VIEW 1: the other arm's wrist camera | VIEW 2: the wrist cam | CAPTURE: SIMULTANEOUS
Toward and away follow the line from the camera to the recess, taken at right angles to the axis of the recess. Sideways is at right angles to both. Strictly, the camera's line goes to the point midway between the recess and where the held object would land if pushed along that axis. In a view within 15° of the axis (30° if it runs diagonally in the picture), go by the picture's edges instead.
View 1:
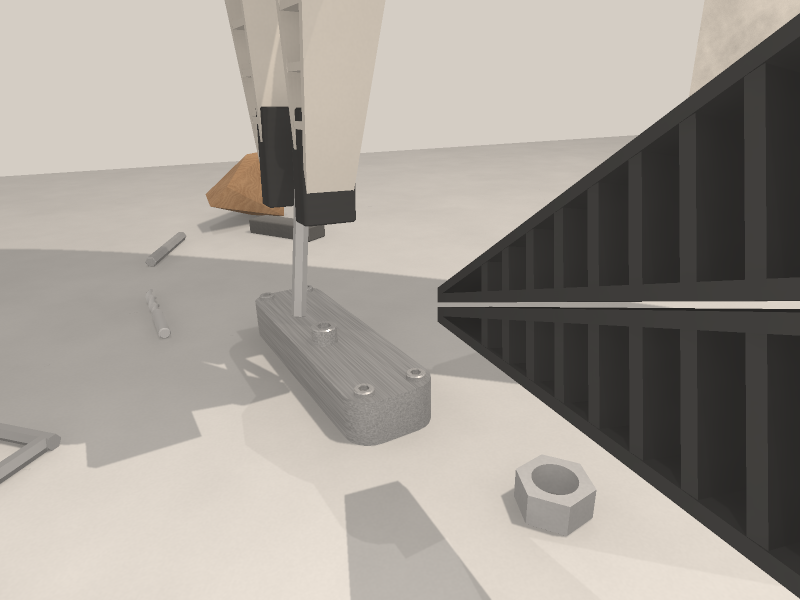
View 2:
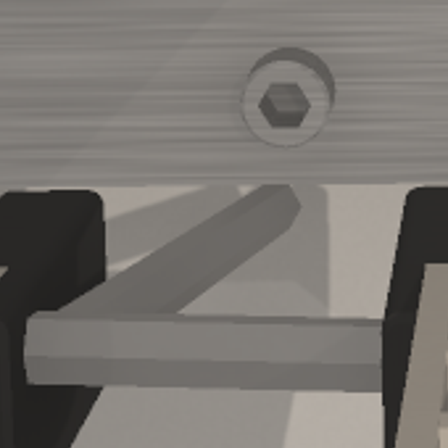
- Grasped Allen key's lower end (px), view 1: (298, 316)
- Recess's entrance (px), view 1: (323, 325)
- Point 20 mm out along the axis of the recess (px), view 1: (319, 269)
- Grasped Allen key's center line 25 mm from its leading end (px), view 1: (300, 240)
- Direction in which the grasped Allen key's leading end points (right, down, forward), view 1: [-0.06, 0.98, 0.19]
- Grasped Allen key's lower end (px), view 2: (277, 205)
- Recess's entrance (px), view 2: (284, 105)
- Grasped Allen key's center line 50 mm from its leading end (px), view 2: (114, 316)
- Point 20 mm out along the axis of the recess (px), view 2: (259, 165)
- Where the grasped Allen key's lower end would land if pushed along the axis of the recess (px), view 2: (283, 188)
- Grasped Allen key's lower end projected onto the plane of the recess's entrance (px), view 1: (300, 330)
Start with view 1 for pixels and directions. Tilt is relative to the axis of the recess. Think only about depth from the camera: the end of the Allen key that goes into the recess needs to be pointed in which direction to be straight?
Away from the camera
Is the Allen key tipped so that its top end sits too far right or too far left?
right
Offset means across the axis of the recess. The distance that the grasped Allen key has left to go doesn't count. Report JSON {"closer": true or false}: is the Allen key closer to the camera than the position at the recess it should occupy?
{"closer": true}
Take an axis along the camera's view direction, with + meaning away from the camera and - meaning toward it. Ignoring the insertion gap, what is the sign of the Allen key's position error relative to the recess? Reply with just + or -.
-
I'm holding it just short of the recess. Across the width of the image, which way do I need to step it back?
To the right.
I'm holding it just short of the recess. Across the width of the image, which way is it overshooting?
To the left.
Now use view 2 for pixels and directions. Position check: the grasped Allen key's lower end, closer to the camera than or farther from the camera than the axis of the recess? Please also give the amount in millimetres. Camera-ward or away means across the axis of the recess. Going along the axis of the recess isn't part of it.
Farther, 7.9 mm
